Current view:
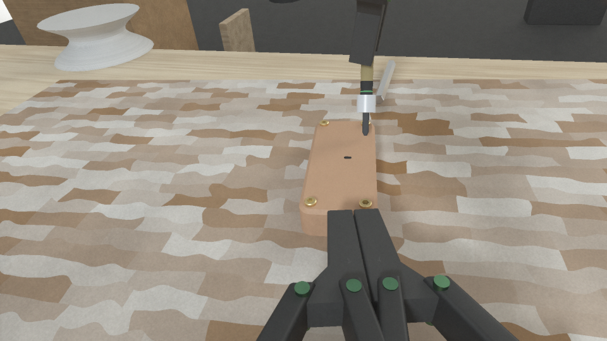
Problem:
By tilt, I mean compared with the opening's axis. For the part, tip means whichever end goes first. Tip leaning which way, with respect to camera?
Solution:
Toward the camera.
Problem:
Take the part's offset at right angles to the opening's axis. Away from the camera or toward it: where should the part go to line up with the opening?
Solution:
Toward it
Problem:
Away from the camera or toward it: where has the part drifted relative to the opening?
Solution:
Away from it
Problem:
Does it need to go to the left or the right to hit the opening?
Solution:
left
